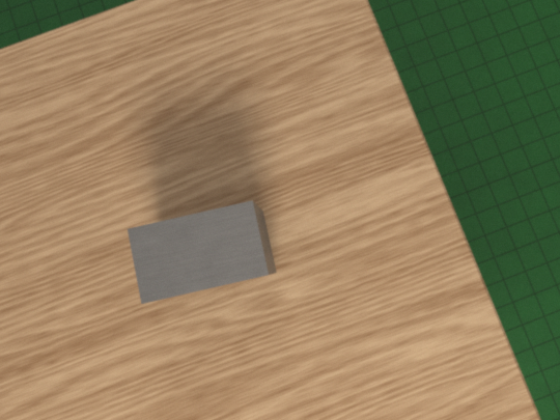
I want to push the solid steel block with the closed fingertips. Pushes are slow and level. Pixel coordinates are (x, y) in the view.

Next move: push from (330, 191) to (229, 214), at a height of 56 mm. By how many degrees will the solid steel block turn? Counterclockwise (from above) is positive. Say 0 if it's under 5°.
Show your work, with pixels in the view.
In the view, it goes mostly left.
The center of mass is at (208, 252). Projected to the push's height, it's at (202, 252).
The push's line passes above the center of mass.
Pushing left, above the center of mass, turns it counterclockwise.
Answer: 13
